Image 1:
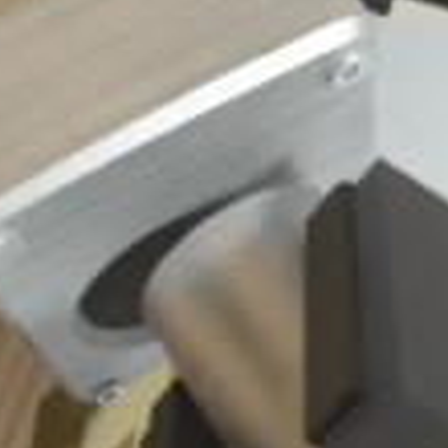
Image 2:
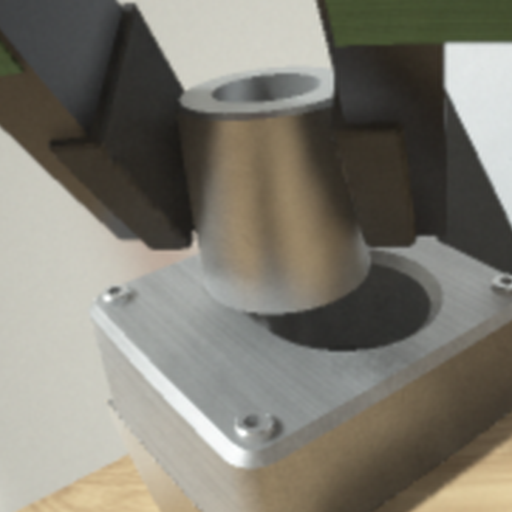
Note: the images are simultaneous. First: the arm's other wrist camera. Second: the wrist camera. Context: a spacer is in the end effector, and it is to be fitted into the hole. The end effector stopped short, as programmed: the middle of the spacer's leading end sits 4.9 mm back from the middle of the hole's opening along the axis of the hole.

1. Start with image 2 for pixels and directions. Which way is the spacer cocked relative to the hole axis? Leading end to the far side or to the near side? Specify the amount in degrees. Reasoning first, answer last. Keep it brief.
Leading end at (287, 268)
30 mm back along its center line: (267, 97)
If it were straight, that would be at (277, 98)
The difference has a component of 1.6 px to the far side
At about 1.9 px/mm, that's 1.6 / 1.9 = 0.8 mm
Its tail end leans asin(0.8 / 30) = 2° that way, so its leading end points to the near side
Final answer: 2° to the near side
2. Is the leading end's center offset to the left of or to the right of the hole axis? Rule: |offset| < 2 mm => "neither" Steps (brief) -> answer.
Leading end at (287, 268), hole at (347, 293)
Gap along the axis ≈ 4.9 mm
Pushed straight in, it lands at (288, 292)
Its miss has a component of 58.0 px left
Scale that way ≈ 5.78 px/mm
Offset = 58.0 / 5.78 = 10.0 mm
Final answer: left
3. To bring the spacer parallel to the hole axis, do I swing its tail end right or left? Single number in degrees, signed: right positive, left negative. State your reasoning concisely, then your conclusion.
Leading end at (287, 268)
30 mm back along its center line: (267, 97)
If it were straight, that would be at (277, 98)
The difference has a component of 10.1 px left
At about 6.54 px/mm, that's 10.1 / 6.54 = 1.5 mm
Its tail end leans asin(1.5 / 30) = 3° that way, so its leading end points right
Final answer: 3
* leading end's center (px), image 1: (237, 261)
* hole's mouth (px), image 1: (181, 278)
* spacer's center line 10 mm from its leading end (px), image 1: (278, 320)
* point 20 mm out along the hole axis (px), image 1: (251, 399)
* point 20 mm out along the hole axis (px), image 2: (344, 187)
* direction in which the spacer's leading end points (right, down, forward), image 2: [0.01, 0.87, 0.49]
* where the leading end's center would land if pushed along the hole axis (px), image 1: (219, 231)
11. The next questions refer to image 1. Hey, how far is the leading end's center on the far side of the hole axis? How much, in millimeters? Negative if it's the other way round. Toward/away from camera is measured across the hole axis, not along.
-6.7
